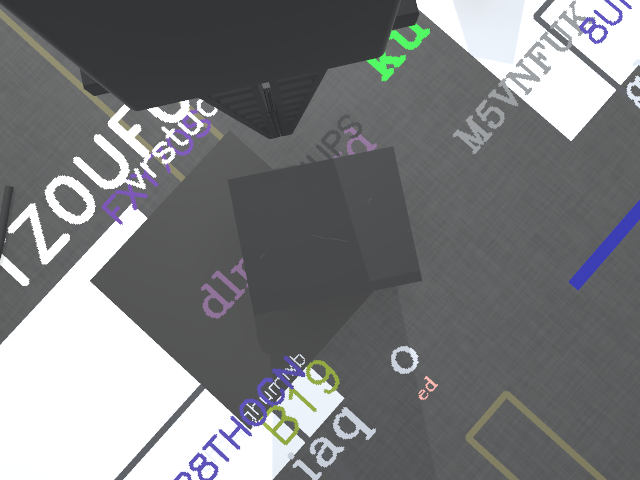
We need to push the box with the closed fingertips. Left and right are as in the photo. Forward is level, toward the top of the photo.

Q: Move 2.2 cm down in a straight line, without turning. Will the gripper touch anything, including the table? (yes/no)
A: yes
